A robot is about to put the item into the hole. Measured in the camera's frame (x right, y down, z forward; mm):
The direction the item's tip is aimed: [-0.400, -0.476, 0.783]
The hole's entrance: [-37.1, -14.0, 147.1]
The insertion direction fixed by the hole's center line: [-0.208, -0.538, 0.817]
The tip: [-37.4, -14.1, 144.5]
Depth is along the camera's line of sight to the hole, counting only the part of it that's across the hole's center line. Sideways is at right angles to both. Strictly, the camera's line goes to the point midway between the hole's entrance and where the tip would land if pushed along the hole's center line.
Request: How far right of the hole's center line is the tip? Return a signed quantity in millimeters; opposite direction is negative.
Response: -1
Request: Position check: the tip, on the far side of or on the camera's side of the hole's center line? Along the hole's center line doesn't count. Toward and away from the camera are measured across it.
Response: Camera's side
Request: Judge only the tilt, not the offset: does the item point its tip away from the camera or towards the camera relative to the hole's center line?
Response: Away
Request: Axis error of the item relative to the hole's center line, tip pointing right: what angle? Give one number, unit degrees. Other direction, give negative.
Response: -11
